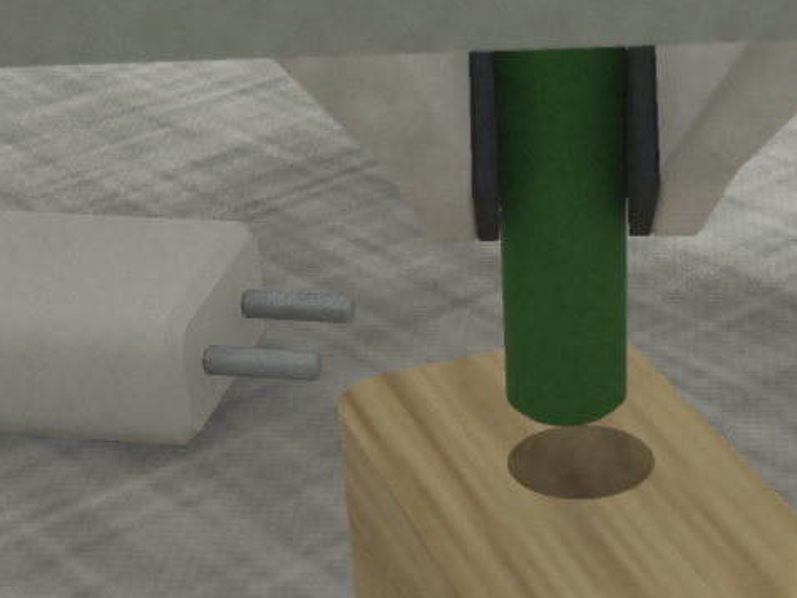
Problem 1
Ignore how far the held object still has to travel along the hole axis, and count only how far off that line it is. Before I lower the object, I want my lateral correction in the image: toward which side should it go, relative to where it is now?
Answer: The right.
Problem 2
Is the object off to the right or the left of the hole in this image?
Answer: The left
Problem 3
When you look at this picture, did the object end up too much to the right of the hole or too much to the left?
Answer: left
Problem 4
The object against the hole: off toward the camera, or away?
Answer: toward the camera
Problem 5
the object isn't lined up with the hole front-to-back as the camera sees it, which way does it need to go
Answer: back, away from the camera
